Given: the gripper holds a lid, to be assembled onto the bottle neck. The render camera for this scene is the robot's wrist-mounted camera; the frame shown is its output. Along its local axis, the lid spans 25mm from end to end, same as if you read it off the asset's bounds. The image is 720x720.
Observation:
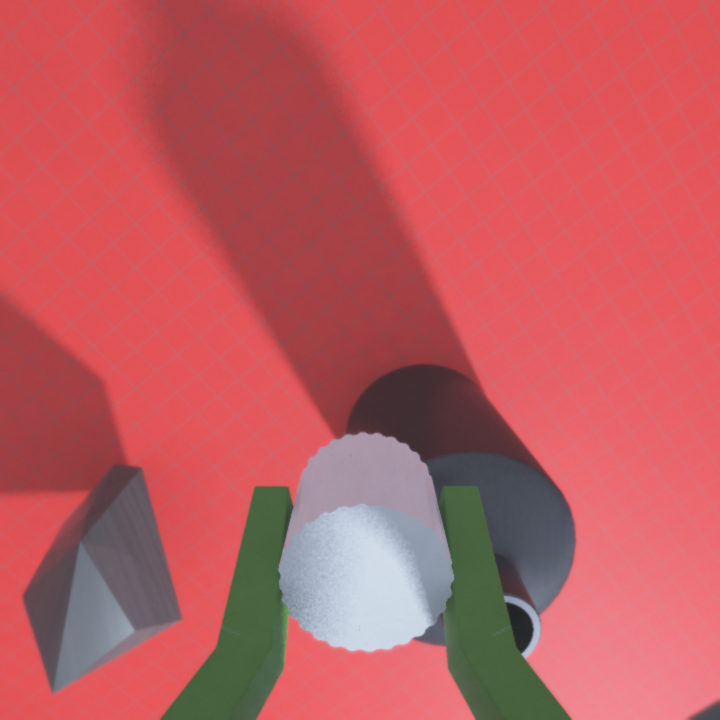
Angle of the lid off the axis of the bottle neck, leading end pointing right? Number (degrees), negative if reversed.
3
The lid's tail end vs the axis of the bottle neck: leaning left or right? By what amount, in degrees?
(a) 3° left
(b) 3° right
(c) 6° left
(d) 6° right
a
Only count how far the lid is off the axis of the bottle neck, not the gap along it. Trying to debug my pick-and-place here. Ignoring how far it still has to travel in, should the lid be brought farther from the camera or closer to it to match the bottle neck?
Farther
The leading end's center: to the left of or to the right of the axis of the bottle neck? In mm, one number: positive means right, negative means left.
-18.5
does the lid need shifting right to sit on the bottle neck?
yes
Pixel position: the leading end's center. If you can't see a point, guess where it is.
(365, 494)
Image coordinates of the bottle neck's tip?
(494, 634)
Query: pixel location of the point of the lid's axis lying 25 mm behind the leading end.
(365, 580)
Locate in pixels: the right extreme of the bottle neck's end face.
(539, 622)
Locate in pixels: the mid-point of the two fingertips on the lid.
(365, 506)
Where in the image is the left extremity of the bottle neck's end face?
(450, 645)
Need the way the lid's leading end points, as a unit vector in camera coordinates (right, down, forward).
[0.00, -0.28, 0.96]
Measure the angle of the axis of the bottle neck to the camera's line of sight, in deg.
46°
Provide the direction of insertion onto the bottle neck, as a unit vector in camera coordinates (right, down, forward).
[-0.06, -0.28, 0.96]
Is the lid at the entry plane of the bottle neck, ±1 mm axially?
yes
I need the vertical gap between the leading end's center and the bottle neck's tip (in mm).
0.9 mm
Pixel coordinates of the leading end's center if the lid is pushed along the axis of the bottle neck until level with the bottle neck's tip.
(365, 492)
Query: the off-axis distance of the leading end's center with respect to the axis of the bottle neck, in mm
46.7 mm
